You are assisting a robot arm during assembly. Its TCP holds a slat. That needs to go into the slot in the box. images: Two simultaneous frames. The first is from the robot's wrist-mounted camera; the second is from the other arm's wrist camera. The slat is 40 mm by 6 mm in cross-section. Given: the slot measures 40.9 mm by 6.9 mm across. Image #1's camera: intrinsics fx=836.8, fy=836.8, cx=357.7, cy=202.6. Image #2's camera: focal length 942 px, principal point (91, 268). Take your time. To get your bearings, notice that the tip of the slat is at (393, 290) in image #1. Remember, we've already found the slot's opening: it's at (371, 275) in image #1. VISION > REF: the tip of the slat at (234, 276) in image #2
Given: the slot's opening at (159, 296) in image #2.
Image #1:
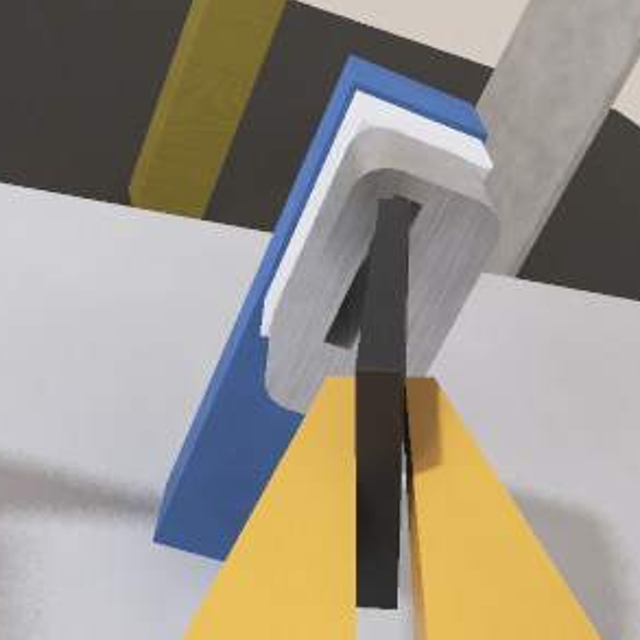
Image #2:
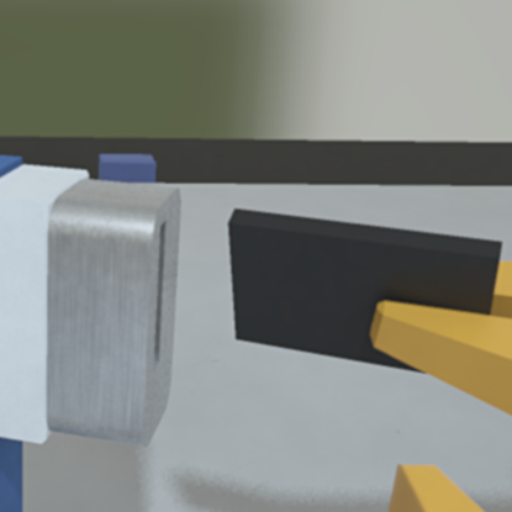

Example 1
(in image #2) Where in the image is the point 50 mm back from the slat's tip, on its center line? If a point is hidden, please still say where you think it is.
(440, 308)

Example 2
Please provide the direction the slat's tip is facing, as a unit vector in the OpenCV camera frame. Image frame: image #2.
[-0.91, -0.15, 0.38]

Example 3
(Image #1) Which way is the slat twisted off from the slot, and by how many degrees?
Counterclockwise, 23°

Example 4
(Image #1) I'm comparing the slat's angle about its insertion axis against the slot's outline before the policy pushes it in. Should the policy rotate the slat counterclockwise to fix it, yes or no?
No.

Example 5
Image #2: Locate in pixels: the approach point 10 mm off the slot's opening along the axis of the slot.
(196, 301)

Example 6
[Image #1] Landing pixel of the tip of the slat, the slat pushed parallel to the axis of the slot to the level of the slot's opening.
(386, 247)

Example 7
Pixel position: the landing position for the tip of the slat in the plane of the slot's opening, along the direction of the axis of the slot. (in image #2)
(161, 268)

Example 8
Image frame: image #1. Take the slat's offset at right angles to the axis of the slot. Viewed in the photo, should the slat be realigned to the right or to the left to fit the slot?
Left

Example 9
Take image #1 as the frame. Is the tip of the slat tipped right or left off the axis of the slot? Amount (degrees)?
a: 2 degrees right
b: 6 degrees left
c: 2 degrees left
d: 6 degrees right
d

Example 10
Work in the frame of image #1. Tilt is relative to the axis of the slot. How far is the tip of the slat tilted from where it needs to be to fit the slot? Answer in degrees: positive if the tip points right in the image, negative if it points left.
+6°

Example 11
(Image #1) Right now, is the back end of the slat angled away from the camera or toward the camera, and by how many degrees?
Toward the camera, 4 degrees

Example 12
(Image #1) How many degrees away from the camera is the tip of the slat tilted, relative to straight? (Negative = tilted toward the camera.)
4°

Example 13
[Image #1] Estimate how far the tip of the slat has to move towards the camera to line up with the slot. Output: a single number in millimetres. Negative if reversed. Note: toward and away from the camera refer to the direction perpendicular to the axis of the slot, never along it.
-6.6

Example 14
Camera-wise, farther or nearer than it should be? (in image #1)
Nearer

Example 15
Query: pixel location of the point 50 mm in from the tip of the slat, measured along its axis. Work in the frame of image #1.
(381, 445)

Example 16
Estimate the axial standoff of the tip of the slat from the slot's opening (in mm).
19.3 mm

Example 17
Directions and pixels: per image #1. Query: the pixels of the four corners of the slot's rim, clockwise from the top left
(394, 193), (422, 204), (350, 350), (323, 341)

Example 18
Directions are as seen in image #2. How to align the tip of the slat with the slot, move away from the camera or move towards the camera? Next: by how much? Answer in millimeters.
Away, 2.3 mm

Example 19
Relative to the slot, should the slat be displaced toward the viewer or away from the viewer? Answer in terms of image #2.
Away from the viewer

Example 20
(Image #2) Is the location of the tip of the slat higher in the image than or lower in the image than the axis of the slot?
Higher
